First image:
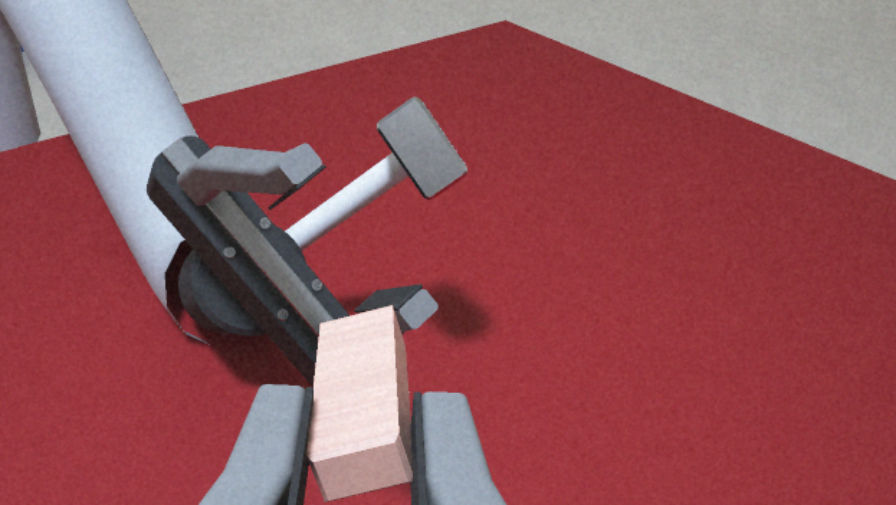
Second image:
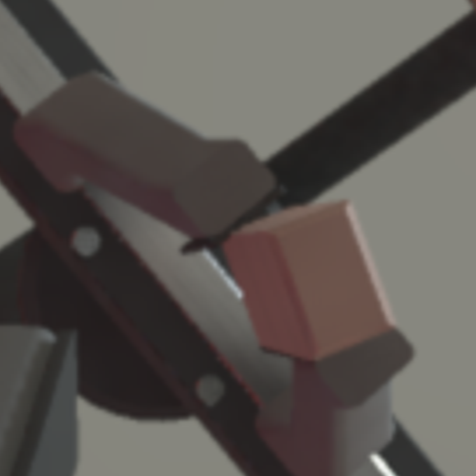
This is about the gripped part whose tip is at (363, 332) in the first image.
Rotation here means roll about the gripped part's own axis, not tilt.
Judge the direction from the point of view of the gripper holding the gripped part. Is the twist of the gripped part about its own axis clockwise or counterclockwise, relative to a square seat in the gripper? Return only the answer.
Counterclockwise
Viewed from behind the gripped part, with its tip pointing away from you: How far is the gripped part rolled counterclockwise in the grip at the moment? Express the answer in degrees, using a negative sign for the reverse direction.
19
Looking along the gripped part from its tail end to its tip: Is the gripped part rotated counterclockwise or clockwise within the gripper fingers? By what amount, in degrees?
Counterclockwise, 19°
